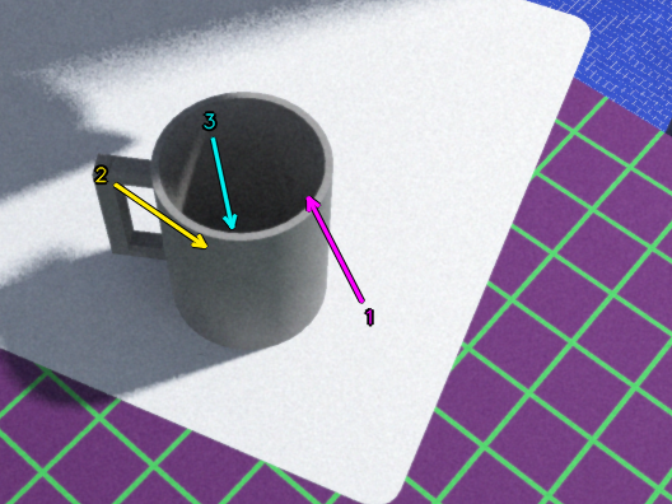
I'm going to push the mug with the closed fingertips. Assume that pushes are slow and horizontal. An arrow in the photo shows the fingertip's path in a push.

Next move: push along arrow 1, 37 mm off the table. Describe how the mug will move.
It slides, and turns counterclockwise by about 30° (seen from above).
